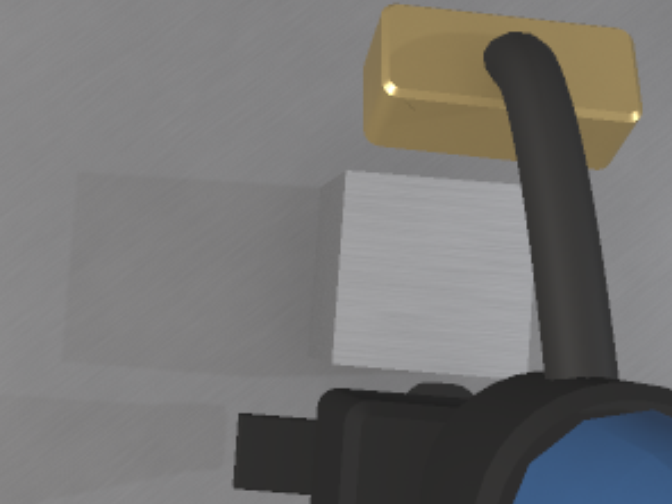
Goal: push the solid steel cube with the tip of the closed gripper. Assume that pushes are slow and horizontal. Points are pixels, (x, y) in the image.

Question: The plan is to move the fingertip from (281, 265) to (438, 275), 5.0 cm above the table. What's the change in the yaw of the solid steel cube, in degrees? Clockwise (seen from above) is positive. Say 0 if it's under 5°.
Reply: 0
